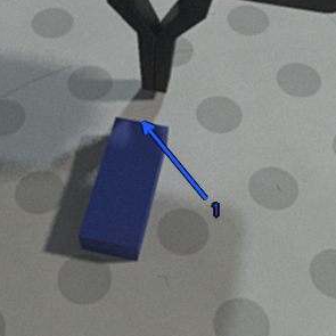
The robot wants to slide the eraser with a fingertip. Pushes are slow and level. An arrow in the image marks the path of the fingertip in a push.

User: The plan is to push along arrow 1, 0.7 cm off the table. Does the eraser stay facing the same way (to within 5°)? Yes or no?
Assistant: No
